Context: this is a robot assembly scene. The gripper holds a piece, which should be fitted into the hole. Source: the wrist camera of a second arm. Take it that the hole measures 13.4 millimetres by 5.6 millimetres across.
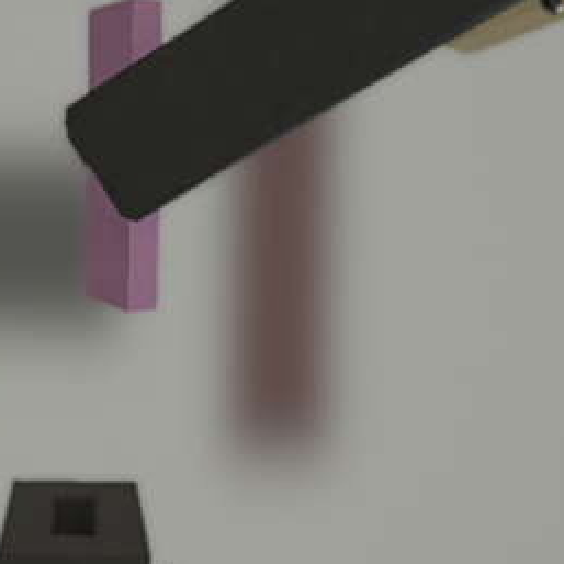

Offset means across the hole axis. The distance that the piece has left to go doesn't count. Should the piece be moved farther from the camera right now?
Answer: No

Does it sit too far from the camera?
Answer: Yes.

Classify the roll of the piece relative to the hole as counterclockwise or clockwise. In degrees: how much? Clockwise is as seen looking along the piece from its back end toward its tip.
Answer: 25.8 deg counterclockwise

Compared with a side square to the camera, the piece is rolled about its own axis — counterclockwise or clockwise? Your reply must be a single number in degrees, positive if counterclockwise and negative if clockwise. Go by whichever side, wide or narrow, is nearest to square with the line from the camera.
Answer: 28.7

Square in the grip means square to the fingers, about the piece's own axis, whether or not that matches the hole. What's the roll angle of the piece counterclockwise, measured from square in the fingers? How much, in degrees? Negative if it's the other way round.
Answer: 25.8

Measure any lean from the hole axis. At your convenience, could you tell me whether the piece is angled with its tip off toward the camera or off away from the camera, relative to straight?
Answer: Away

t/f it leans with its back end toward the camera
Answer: true

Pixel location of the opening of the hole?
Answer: (74, 513)

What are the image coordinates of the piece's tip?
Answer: (119, 302)

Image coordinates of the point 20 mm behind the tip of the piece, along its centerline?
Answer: (122, 148)

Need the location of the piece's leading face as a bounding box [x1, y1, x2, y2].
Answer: [85, 293, 157, 312]

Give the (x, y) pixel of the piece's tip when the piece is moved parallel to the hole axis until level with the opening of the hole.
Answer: (115, 497)
